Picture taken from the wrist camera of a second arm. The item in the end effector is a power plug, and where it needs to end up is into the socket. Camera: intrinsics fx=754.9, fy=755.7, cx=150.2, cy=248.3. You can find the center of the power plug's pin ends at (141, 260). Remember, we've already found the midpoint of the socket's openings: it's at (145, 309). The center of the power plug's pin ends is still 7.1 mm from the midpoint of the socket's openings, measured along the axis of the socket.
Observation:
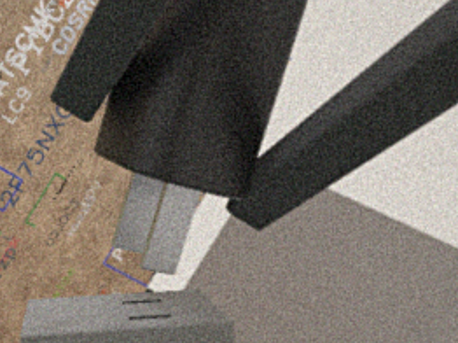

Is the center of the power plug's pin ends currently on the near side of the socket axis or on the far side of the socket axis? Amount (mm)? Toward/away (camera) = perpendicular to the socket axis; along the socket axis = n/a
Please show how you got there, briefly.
Tip at (141, 260), socket at (145, 309)
Gap along the axis ≈ 7.1 mm
Pushed straight in, it lands at (143, 300)
Its miss has a component of 8.7 px to the far side
Scale that way ≈ 1.17 px/mm
Offset = 8.7 / 1.17 = 7.4 mm
So: far side, 7.4 mm
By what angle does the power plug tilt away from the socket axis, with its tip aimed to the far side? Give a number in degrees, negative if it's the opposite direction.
+3
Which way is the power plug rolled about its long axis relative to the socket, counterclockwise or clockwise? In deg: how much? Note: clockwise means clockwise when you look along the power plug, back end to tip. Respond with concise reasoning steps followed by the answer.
Across its tip, its midline runs from (125, 257) to (156, 263)
Matched to the socket, that would run from (124, 255) to (158, 265)
So it's rolled about 19° counterclockwise
So: counterclockwise, 19 degrees
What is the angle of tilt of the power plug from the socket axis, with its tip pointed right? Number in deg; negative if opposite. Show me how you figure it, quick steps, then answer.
Tip at (141, 260)
30 mm back along its center line: (192, 91)
If it were straight, that would be at (133, 84)
The difference has a component of 58.0 px right
At about 5.95 px/mm, that's 58.0 / 5.95 = 9.7 mm
Its back end leans asin(9.7 / 30) = 19° that way, so its tip points left
So: -19
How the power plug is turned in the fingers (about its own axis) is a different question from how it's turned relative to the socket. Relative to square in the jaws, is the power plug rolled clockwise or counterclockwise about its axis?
counterclockwise
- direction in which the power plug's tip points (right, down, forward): [-0.29, 0.94, 0.17]
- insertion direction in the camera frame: [0.04, 0.99, 0.13]
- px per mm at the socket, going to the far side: 1.2
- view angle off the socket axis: 78 degrees
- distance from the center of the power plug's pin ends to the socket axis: 7.5 mm
